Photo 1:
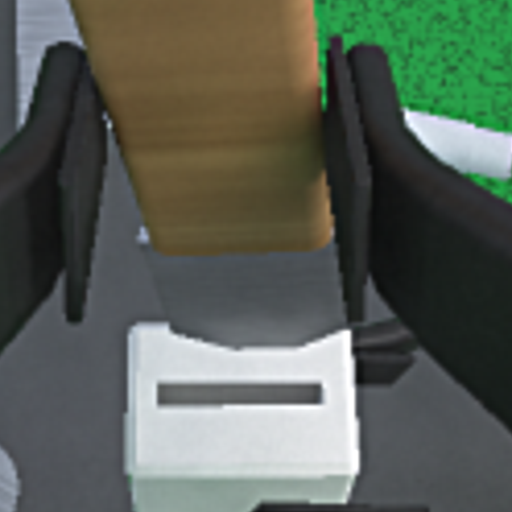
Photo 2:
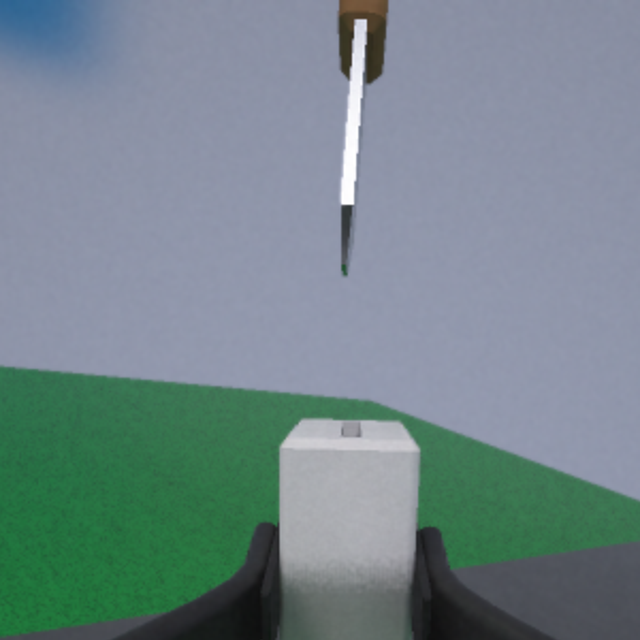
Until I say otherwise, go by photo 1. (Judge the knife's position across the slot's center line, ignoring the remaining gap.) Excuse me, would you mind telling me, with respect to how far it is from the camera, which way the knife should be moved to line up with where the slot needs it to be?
Farther from the camera
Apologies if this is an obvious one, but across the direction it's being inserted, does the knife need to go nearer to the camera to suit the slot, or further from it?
further
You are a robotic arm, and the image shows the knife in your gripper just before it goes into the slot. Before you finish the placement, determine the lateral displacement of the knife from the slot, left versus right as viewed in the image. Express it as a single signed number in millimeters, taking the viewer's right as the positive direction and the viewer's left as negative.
+4 mm
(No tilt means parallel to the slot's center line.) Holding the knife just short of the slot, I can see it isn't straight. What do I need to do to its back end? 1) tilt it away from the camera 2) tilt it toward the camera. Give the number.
2
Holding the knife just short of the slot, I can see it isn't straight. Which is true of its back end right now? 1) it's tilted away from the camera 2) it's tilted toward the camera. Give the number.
1
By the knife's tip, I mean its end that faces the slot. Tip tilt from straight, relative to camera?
2.5° toward the camera.
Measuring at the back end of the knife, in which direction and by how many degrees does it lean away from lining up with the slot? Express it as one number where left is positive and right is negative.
+6.7°
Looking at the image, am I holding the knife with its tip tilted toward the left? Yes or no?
No
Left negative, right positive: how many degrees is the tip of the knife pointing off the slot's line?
6.7°
